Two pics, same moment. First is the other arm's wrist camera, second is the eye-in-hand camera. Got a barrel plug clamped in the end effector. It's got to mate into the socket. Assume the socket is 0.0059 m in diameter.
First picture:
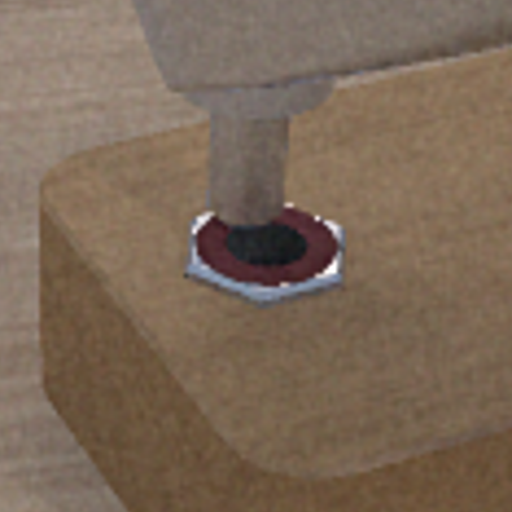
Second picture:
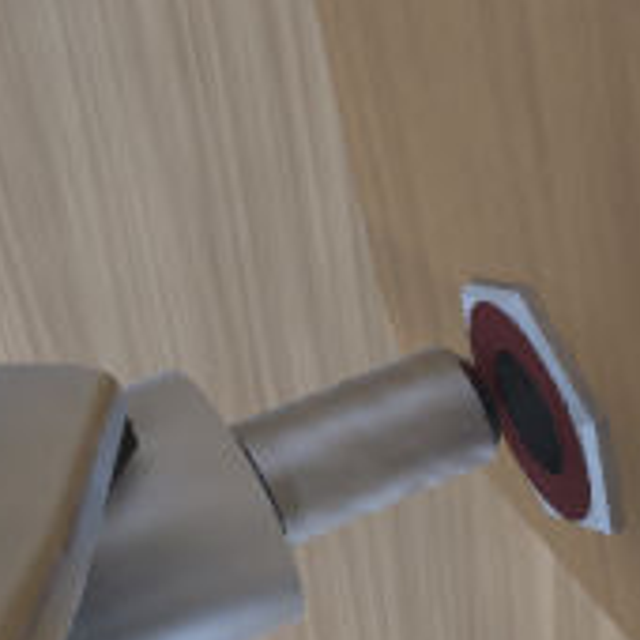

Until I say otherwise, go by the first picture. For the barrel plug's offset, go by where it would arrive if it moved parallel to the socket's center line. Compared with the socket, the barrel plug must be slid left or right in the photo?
Right

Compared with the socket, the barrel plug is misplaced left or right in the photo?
Left

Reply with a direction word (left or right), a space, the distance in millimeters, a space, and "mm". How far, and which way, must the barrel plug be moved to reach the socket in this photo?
right 1.7 mm

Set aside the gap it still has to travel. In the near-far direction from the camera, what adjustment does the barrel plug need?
Move it nearer the camera.

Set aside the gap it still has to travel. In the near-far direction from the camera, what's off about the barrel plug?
It's too far from the camera.

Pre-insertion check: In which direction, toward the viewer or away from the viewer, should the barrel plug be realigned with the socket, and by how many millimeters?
Toward the viewer, 2.0 mm
